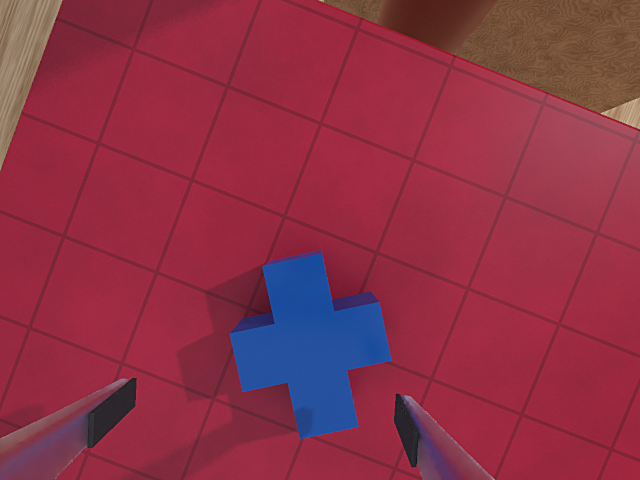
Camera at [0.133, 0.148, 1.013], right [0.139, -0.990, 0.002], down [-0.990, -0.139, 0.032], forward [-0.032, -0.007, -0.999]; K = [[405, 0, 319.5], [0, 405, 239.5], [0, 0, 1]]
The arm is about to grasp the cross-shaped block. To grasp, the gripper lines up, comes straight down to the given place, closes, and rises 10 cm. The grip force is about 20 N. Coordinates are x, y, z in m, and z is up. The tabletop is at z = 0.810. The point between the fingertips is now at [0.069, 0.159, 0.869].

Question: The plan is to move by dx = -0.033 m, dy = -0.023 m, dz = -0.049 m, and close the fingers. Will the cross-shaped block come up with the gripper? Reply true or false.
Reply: false
